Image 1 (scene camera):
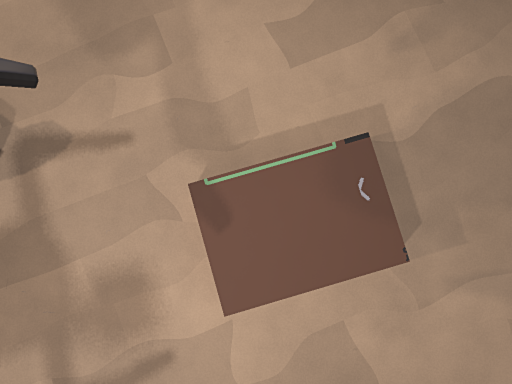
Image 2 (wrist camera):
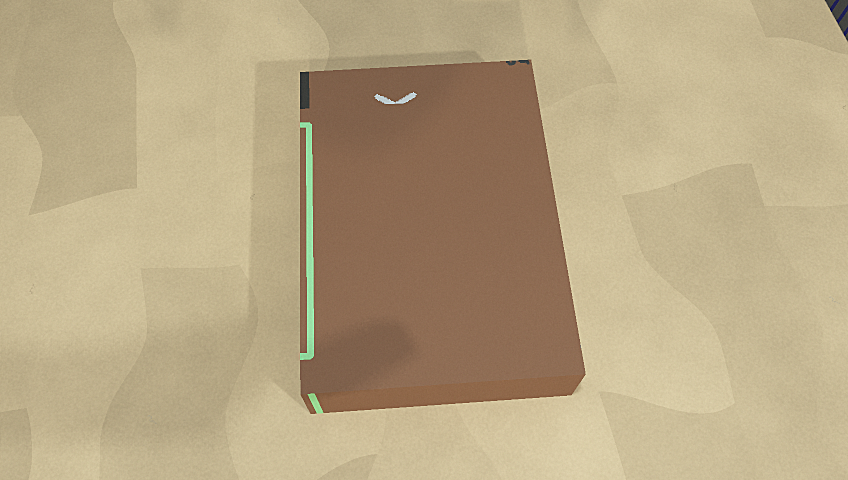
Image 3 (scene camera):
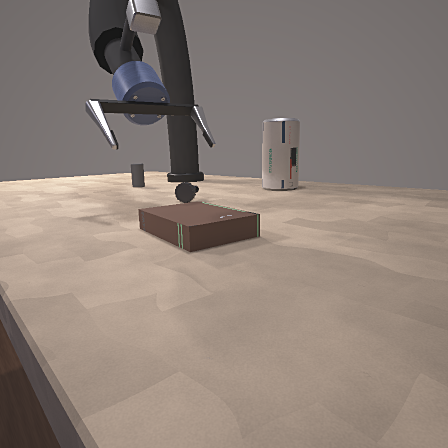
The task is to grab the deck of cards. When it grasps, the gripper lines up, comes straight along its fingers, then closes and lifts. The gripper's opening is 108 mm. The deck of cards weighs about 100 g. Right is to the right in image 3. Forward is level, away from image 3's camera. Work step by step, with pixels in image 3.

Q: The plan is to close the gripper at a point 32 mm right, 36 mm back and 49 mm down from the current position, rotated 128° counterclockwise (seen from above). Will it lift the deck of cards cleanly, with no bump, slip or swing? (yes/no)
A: Open fingertips: (151, 192) and (247, 195)
Their height above the table: 30 mm
Way in: clear.
Between the pads: nothing. They close 10 mm to the side of it.
Answer: no
